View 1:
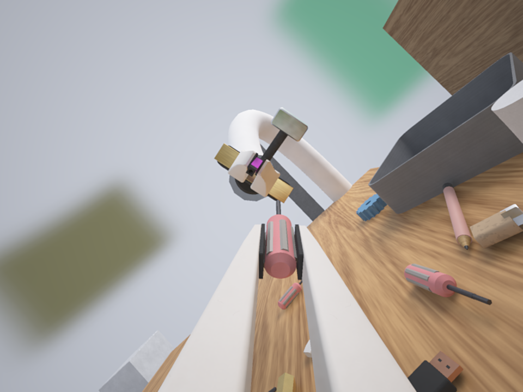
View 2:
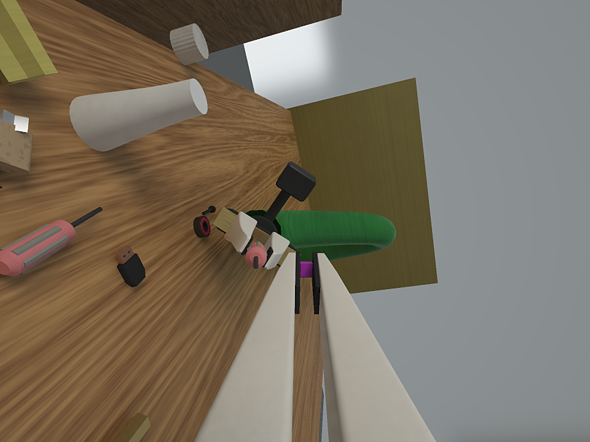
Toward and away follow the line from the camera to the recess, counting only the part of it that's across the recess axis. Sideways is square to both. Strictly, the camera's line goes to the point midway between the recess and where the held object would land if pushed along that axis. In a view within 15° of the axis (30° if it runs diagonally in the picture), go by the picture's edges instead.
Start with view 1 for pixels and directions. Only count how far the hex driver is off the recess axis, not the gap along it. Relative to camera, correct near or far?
Near
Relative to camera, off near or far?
Far
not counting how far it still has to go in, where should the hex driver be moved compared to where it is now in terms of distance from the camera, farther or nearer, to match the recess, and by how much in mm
nearer, 3.0 mm
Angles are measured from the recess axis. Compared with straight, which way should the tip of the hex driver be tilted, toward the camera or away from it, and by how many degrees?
Toward the camera, 6°
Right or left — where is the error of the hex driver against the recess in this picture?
Right
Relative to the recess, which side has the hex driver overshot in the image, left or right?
Right
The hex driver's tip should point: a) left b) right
b
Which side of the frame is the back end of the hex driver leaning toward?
Right
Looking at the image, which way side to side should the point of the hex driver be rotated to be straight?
Right
